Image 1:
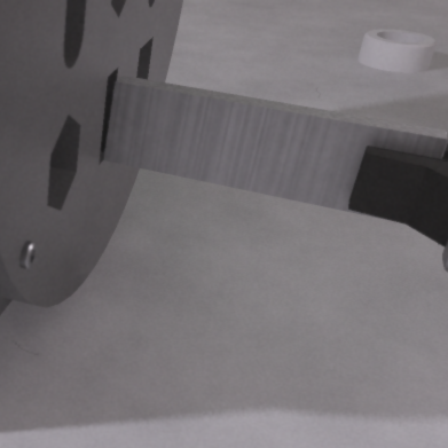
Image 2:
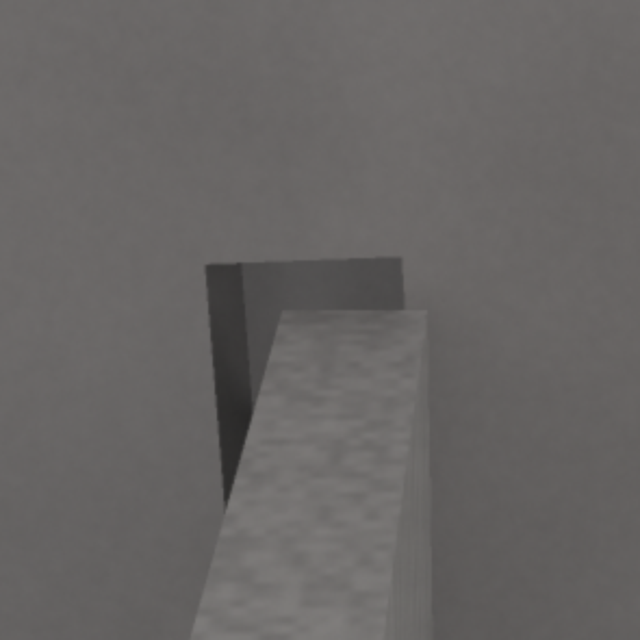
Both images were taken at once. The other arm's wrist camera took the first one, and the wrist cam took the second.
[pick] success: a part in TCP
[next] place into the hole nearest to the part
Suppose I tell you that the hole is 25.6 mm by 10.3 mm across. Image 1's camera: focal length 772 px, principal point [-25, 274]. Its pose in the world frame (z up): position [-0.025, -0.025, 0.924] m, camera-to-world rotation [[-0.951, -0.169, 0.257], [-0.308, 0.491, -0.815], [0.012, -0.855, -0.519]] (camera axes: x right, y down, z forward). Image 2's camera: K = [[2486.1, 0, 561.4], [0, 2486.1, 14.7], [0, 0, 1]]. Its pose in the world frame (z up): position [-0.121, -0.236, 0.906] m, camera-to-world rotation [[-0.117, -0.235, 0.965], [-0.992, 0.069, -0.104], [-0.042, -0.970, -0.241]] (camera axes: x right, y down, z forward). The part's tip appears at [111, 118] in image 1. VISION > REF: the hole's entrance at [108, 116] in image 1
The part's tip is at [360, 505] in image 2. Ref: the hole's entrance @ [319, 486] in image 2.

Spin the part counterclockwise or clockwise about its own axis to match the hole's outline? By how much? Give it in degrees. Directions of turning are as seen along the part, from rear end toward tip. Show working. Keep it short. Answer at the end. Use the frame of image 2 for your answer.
Across its tip, its midline runs from [289, 505] to [430, 505]
Matched to the hole, that would run from [289, 508] to [430, 503]
So it's rolled about 2° clockwise
Answer: 2° counterclockwise
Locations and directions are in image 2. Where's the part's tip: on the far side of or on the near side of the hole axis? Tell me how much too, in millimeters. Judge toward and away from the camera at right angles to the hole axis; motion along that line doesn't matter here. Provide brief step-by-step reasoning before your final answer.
Image 2: tip at [360, 505], hole at [319, 486]
Image 1: tip at [111, 118], hole at [108, 116]
Let g be the gap along the axis, d the offset away from image 2's camera, and s the offset to the right in image 2
s ≈ 2.4 mm
In image 2 it looks 0.5 mm out along the axis: 0.43 g + 0.9 d - 0.02 s = 0.5
In image 1 it looks 1.0 mm out along the axis: 0.97 g + 0.02 d + 0.24 s = 1.0
Solving: g = 0.4 mm, d = 0.4 mm
Answer: 0.4 mm to the far side
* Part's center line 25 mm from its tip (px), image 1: [200, 135]
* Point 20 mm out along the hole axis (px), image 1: [179, 128]
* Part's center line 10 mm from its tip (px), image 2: [344, 598]
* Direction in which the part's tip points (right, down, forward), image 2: [0.00, -0.27, 0.96]
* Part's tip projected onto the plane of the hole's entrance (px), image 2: [361, 502]
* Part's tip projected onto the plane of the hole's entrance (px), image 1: [110, 117]
